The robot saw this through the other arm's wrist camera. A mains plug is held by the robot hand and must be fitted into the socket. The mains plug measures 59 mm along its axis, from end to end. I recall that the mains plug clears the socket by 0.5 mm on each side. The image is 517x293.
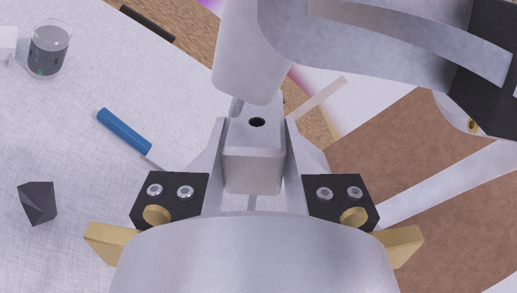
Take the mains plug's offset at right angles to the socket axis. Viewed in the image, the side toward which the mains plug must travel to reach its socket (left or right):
Right
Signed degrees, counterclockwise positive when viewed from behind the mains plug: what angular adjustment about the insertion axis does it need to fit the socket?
+12
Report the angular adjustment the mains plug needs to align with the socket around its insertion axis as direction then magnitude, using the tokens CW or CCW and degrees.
CCW 12
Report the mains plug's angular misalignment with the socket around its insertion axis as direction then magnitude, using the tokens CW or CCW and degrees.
CW 12
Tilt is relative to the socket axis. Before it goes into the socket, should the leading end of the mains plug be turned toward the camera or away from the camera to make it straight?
toward
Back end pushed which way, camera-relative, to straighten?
Away from the camera.
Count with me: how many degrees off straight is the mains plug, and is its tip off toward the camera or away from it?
22 degrees, away from the camera.
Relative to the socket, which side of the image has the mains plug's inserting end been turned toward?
Left
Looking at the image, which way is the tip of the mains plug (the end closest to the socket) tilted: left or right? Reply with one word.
left
